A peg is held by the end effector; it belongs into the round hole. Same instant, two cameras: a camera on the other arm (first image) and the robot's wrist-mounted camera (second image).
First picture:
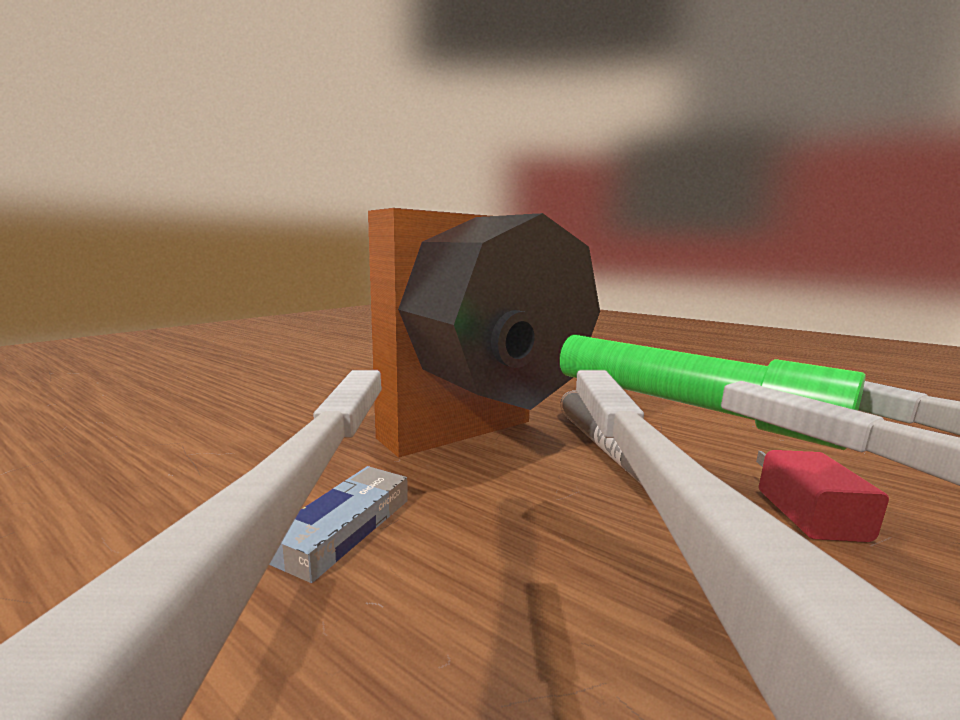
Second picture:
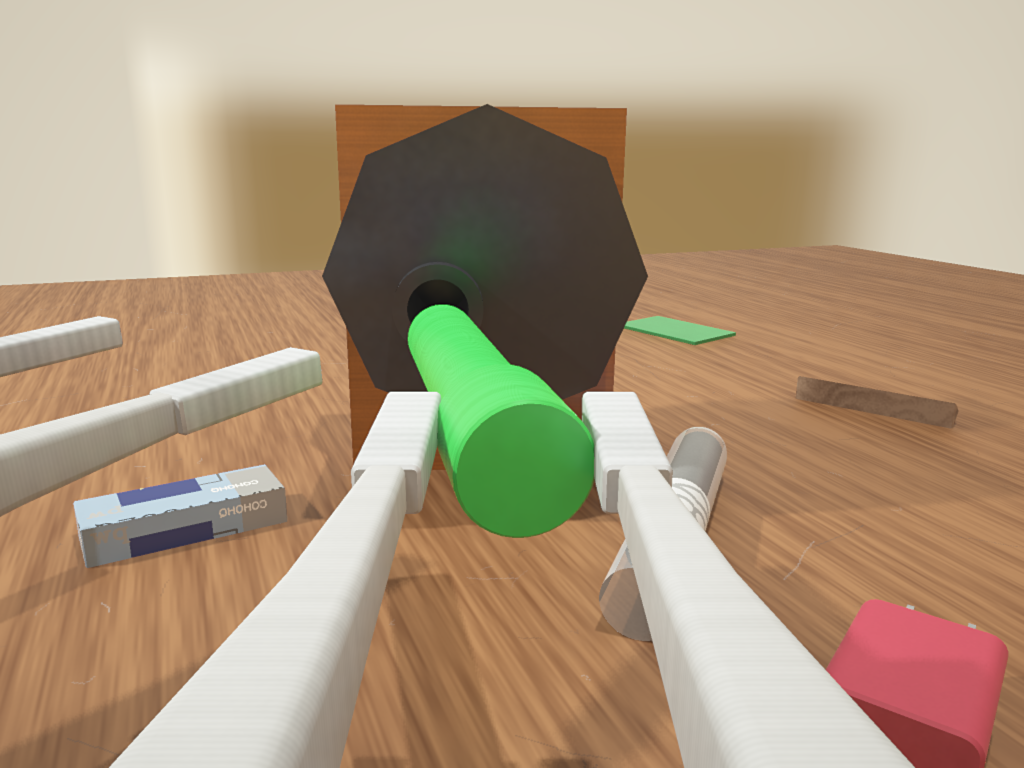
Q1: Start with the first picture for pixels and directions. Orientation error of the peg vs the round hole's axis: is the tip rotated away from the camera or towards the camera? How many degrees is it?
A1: towards, 9°

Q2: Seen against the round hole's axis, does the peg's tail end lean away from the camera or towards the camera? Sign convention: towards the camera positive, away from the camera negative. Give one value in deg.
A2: -9

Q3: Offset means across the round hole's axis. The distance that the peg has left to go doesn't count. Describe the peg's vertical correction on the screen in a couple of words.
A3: Move it up

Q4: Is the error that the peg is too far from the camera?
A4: Yes
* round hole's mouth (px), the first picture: (520, 340)
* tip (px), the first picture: (571, 355)
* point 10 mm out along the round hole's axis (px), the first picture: (535, 344)
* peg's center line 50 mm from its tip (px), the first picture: (702, 381)
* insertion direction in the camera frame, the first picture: [-0.59, -0.22, 0.77]
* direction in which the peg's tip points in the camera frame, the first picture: [-0.71, -0.19, 0.67]
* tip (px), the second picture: (441, 338)
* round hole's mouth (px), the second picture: (438, 310)
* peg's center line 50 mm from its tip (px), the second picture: (478, 395)
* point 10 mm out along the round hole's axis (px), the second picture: (436, 317)
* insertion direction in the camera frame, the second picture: [-0.06, -0.29, 0.96]
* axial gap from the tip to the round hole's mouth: 29 mm
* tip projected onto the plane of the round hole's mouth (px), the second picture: (444, 314)
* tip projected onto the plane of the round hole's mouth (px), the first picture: (523, 342)
